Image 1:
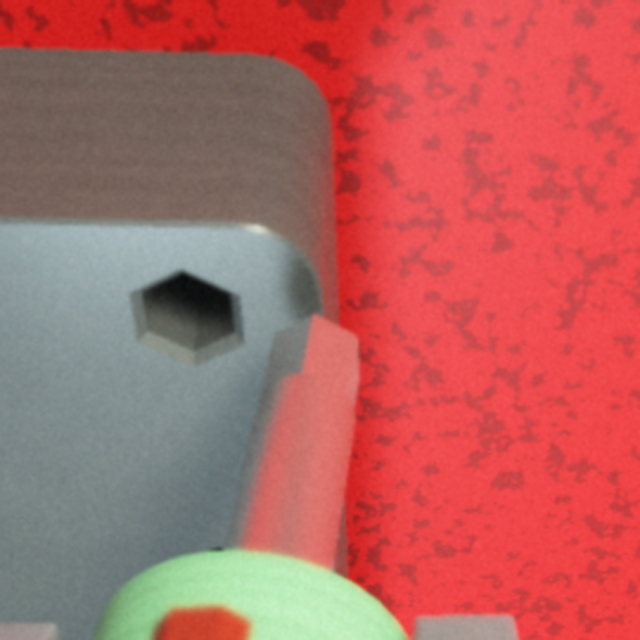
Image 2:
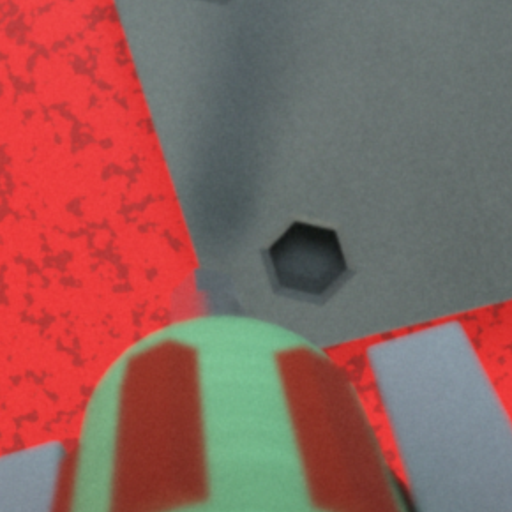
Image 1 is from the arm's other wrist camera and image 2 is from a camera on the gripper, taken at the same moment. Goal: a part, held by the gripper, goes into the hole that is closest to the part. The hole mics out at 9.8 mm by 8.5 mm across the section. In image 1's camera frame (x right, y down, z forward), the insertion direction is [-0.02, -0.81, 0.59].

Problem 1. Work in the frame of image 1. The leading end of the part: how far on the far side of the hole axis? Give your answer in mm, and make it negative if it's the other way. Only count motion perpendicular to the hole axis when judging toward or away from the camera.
-2.3

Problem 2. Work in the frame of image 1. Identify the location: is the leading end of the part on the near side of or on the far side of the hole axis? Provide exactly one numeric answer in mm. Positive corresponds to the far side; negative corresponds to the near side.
-2.3

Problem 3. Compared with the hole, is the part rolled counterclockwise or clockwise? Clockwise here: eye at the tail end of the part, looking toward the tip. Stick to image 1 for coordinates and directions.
counterclockwise

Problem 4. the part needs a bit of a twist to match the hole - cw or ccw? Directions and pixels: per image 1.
cw

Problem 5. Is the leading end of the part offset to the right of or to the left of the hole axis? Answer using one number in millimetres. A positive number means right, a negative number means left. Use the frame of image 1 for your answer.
12.6

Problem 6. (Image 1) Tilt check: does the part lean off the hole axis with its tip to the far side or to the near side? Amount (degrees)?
far side, 6°

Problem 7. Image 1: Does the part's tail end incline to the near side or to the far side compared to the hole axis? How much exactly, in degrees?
near side, 6°

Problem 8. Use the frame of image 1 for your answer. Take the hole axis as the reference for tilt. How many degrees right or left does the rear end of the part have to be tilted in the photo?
5° right.

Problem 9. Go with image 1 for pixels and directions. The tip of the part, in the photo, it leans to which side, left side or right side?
right

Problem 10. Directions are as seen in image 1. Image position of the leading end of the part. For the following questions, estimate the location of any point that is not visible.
[318, 351]

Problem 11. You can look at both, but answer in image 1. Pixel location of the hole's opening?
[188, 319]

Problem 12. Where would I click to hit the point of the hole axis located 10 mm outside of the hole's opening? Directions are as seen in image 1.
[178, 390]

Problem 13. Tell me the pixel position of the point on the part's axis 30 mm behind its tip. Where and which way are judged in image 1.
[278, 563]

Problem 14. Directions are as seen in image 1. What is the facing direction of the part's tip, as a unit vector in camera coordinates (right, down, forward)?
[0.05, -0.73, 0.68]

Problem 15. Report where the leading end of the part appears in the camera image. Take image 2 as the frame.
[206, 300]

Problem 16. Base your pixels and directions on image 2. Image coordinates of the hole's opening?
[307, 259]

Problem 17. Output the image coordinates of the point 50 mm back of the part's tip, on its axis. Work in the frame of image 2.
[228, 494]

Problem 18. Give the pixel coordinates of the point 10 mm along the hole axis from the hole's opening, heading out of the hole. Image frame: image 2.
[309, 277]

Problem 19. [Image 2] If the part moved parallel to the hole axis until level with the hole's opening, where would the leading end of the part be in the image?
[209, 291]

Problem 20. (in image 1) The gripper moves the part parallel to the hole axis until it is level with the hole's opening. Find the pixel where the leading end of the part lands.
[320, 317]

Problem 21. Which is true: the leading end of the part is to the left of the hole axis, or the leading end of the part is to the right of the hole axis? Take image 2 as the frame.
left

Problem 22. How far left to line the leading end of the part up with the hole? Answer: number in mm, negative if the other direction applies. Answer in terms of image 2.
-11.9

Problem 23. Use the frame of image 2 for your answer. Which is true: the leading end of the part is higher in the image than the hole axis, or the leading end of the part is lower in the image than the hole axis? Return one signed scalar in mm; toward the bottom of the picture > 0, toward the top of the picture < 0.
4.5
